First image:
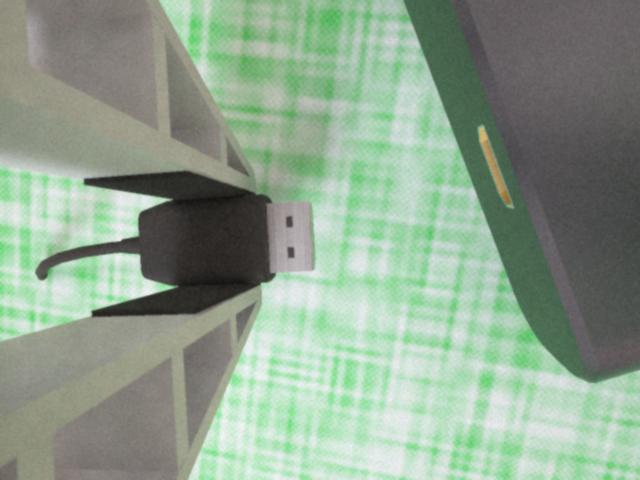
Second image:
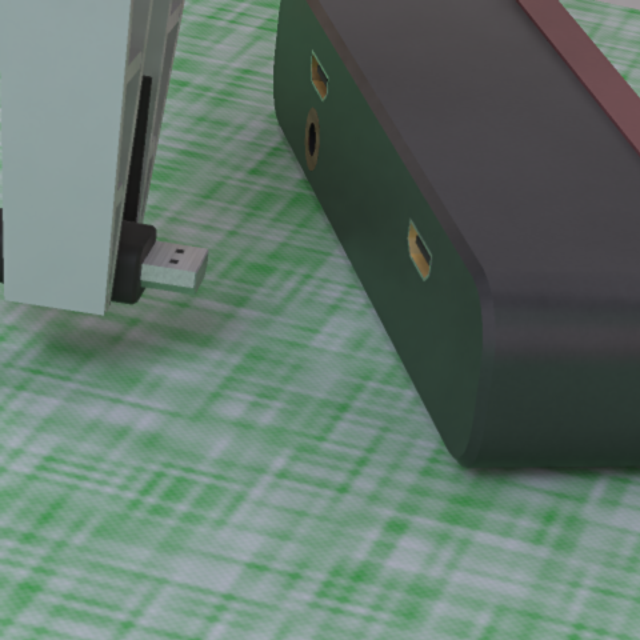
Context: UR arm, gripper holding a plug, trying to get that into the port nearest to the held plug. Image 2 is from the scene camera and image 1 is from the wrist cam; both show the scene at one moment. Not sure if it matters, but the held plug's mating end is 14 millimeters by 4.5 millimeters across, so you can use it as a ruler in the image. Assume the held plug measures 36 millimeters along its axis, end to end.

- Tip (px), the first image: (313, 235)
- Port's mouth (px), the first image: (494, 167)
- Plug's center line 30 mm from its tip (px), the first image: (174, 243)
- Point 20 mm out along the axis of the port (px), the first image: (388, 209)
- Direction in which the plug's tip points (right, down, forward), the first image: [0.99, -0.05, -0.13]
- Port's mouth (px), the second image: (419, 252)
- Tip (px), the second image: (201, 273)
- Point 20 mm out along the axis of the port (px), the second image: (301, 250)
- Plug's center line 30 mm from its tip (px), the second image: (17, 245)
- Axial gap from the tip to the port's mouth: 36.0 mm
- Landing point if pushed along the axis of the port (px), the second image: (415, 276)
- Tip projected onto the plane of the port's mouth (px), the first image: (486, 166)
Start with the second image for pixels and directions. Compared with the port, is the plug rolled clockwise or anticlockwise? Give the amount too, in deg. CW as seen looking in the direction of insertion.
Anticlockwise, 6.9°
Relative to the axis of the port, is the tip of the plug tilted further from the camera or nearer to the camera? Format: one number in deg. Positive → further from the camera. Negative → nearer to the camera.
-16.9
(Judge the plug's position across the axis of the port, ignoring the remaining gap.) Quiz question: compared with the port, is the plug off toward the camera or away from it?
Away from it
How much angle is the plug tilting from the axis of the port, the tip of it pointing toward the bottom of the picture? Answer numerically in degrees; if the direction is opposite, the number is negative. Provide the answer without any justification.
7.9
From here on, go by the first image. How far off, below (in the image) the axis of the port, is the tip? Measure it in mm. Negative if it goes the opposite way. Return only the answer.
-0.7
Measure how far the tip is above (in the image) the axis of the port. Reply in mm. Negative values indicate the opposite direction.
0.7
